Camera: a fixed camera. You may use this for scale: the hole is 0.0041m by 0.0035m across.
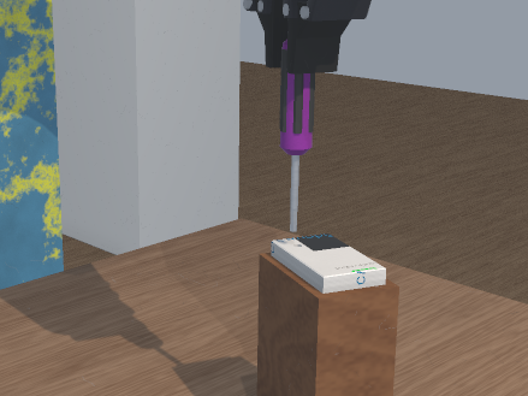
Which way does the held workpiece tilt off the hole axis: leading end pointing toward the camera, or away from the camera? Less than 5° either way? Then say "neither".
neither
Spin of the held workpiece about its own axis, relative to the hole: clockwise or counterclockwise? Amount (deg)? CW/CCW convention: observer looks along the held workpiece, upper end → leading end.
Hard to tell from this view: somewhere between 17° clockwise and 57° counterclockwise. A closer look or another angle would help.
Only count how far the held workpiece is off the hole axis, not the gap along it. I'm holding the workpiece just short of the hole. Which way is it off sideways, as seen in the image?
Left.
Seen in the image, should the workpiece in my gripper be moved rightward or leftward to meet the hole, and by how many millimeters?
Rightward, 2.0 mm
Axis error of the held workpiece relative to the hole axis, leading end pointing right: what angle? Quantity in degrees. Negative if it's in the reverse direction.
0
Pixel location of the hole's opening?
(297, 245)
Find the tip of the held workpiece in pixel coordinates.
(293, 231)
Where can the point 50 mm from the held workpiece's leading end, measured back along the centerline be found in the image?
(296, 115)
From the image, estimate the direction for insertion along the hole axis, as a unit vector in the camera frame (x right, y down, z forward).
[0.02, 0.96, 0.28]
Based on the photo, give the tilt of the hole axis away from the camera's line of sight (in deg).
71°
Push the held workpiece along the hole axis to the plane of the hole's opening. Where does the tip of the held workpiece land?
(292, 246)
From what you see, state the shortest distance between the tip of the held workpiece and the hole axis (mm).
2.3 mm
